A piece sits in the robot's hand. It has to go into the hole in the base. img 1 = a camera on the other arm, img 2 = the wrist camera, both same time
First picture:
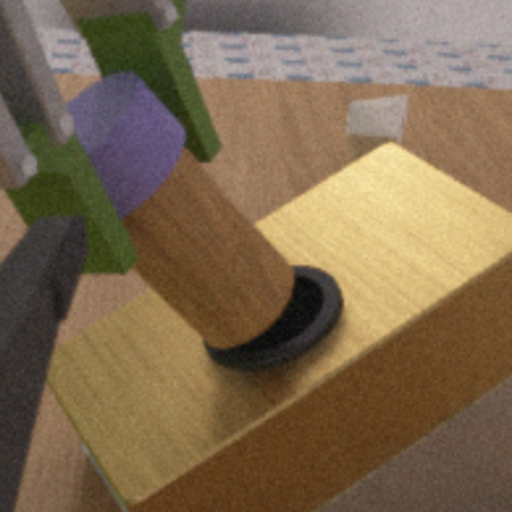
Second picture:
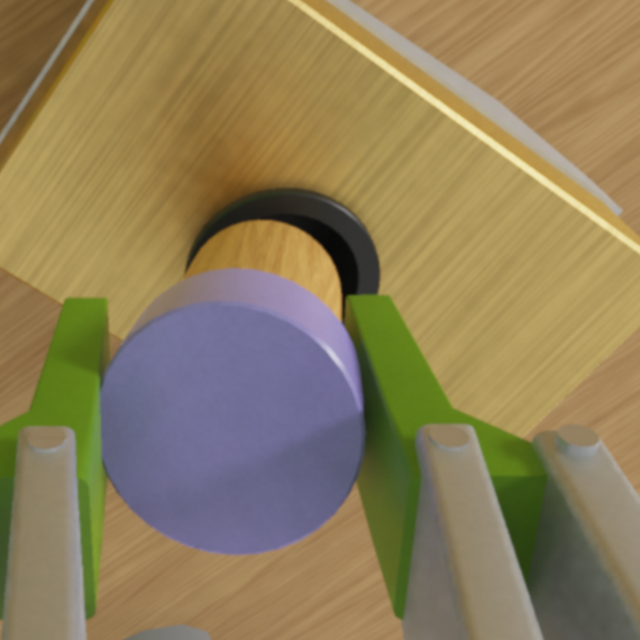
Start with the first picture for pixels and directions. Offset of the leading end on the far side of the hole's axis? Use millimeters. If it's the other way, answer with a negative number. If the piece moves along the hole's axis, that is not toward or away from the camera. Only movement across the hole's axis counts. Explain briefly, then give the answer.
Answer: The first picture: leading end at (250, 306), hole at (269, 312)
The second picture: leading end at (262, 293), hole at (282, 283)
Let g be the gap along the axis, d the offset away from the first picture's camera, and s the offset to the right in the first picture
s ≈ -4.0 mm
In the first picture it looks 3.6 mm out along the axis: 0.81 g + 0.58 d = 3.6
In the second picture it looks -4.3 mm across the axis (right is positive): 0.88 d + 0.47 s = -4.3
Solving: g = 6.4 mm, d = -2.8 mm
=> -2.8

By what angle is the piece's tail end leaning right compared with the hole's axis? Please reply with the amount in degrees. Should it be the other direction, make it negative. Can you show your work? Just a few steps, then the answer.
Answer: Leading end at (250, 306)
50 mm back along its center line: (135, 184)
If it were straight, that would be at (181, 157)
The difference has a component of 53.2 px left
At about 3.97 px/mm, that's 53.2 / 3.97 = 13.4 mm
Its tail end leans asin(13.4 / 50) = 16° that way, so its leading end points right
=> -16
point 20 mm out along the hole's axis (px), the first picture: (244, 256)
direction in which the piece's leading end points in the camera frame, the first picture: [0.56, 0.65, 0.52]
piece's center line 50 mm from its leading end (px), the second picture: (240, 377)
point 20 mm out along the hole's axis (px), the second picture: (293, 331)
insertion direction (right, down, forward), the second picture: [0.02, -0.44, 0.90]
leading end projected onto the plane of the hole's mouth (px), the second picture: (260, 278)
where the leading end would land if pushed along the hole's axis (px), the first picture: (259, 323)
